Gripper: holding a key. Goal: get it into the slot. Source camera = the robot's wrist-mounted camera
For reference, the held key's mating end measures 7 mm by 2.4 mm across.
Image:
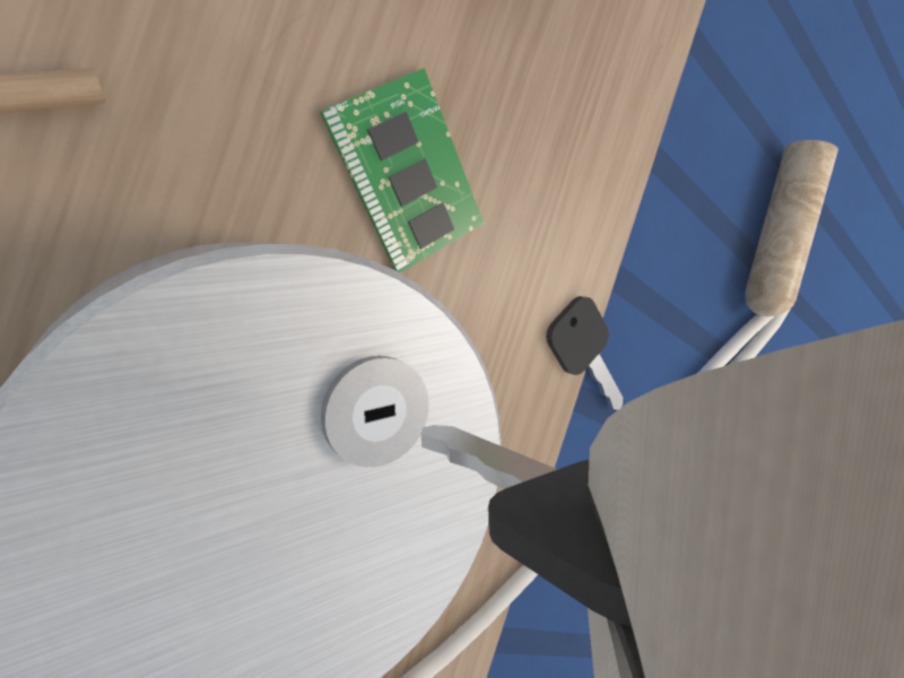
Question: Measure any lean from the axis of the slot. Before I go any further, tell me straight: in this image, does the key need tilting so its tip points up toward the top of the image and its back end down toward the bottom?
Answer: Yes

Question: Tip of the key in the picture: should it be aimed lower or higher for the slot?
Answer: higher

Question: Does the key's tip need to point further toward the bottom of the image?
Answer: No

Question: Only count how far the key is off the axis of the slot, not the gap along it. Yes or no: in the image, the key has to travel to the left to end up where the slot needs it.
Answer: No

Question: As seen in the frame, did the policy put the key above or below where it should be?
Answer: Above

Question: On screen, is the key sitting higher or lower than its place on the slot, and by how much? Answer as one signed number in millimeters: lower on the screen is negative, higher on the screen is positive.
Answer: +3.6 mm

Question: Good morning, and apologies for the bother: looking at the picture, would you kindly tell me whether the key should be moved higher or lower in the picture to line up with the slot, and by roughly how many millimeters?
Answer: Lower, by 3.6 mm

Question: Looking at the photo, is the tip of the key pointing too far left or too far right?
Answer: It's pointing too far left.
